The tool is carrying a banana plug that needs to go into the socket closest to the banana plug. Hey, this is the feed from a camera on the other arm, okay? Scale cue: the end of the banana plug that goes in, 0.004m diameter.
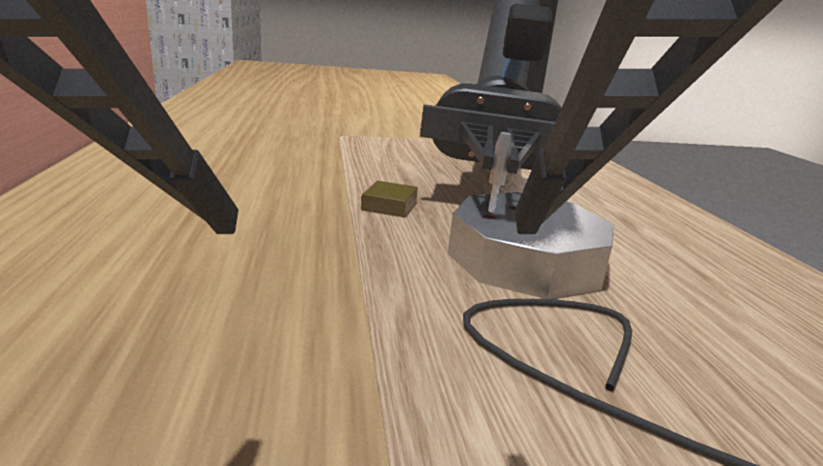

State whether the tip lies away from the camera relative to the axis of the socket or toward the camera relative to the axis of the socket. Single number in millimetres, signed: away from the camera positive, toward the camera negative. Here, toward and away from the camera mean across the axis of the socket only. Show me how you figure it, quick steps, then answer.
Tip at (491, 211), socket at (489, 217)
Gap along the axis ≈ 3.3 mm
Pushed straight in, it lands at (490, 217)
Its miss has a component of 0.4 px away from the camera
Scale that way ≈ 0.58 px/mm
Offset = 0.4 / 0.58 = 0.7 mm
Answer: 0.7
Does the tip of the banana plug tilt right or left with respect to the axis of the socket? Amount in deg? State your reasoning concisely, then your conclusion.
Tip at (491, 211)
30 mm back along its center line: (500, 163)
If it were straight, that would be at (498, 162)
The difference has a component of 1.5 px right
At about 1.77 px/mm, that's 1.5 / 1.77 = 0.8 mm
Its upper end leans asin(0.8 / 30) = 2° that way, so its tip points left
Answer: Left, 2°
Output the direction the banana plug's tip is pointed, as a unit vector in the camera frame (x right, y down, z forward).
[-0.11, 0.91, 0.39]
